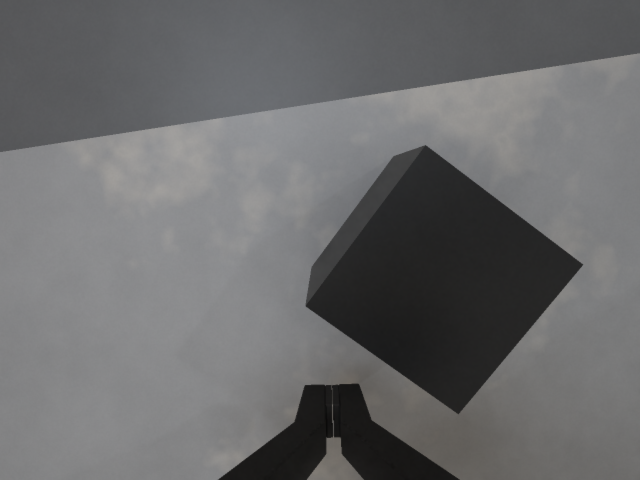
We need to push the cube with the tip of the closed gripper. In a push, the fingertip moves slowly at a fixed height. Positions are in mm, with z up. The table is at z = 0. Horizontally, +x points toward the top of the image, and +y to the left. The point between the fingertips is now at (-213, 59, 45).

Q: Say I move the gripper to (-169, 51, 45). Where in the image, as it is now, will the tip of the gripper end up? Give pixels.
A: (354, 281)

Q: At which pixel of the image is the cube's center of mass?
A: (421, 266)

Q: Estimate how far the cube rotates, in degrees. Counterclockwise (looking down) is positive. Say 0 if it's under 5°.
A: -24

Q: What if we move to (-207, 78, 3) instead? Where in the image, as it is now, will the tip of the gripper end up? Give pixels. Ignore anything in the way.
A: (289, 339)

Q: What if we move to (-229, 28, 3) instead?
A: (397, 385)

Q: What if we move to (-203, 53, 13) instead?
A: (345, 340)
